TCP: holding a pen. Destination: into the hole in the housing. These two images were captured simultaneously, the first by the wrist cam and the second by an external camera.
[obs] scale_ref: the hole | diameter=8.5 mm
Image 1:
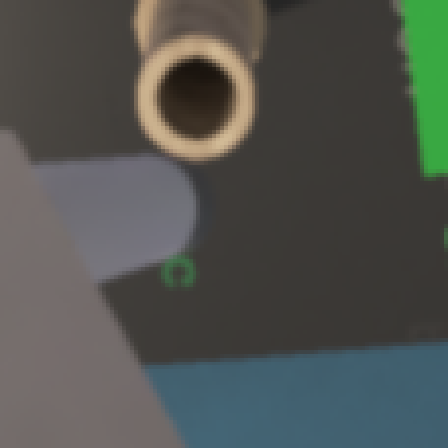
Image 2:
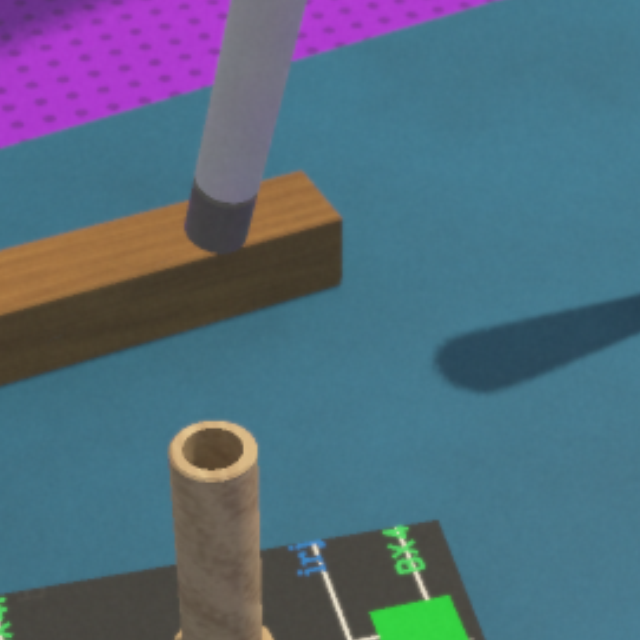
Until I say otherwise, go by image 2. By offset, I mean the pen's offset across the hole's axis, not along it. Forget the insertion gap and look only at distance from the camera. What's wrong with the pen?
Too far from the camera.
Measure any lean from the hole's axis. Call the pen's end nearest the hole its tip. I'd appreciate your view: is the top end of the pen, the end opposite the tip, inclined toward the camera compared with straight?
Yes
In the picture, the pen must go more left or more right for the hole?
More left
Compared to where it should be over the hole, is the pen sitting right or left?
right
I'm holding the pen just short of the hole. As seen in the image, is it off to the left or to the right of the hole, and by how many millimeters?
To the right, 1.6 mm
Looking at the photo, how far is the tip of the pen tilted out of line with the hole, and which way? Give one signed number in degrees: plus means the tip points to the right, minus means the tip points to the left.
-10°
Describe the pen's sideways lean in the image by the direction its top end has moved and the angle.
Right, 10°
